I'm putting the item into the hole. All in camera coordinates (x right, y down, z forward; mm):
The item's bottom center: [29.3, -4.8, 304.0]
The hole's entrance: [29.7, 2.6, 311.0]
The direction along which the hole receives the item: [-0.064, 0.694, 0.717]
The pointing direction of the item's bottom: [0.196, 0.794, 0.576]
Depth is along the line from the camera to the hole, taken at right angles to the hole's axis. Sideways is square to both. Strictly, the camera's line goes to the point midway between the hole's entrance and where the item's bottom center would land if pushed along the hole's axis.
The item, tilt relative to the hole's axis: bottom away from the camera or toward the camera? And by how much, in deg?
7° toward

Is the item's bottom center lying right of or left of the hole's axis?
left

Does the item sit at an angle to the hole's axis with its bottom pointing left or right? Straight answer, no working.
right

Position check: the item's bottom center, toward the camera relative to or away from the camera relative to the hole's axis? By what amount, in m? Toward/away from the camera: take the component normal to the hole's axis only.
0.0003 m away
